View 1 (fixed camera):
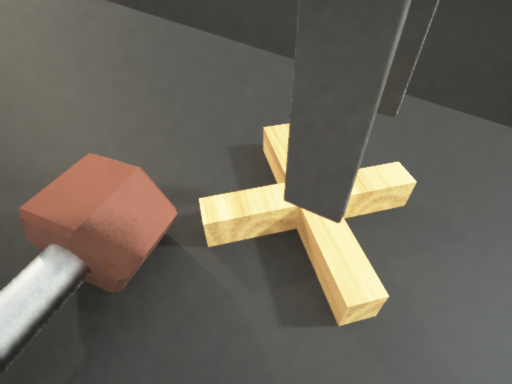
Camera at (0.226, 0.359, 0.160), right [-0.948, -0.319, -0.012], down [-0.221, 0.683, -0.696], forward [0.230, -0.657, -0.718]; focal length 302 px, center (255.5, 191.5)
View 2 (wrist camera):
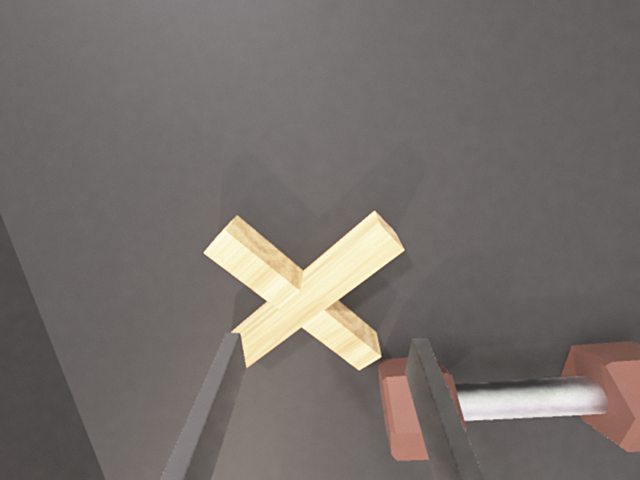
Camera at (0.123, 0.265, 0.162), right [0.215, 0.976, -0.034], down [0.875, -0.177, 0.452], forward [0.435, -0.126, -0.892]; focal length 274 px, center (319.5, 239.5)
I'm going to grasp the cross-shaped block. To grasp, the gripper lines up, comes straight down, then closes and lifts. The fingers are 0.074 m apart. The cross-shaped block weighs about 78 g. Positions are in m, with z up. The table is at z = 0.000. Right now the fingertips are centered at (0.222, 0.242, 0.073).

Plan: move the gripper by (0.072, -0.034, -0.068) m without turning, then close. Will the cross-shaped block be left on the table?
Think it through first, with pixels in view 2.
Open fingertips: (258, 349) and (350, 351)
Their height above the table: 0.006 m
Way in: a finger hits the cross-shaped block at (251, 363).
Answer: Yes.

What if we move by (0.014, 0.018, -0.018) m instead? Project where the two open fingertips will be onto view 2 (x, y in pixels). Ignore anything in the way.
(293, 335) and (435, 340)

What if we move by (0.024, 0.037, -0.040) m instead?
(333, 315) and (456, 318)

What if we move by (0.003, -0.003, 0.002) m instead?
(240, 357) and (403, 362)

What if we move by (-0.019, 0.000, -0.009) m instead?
(236, 303) and (399, 308)

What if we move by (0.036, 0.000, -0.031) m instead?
(278, 348) and (399, 352)

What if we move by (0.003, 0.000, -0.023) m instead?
(258, 317) and (396, 321)
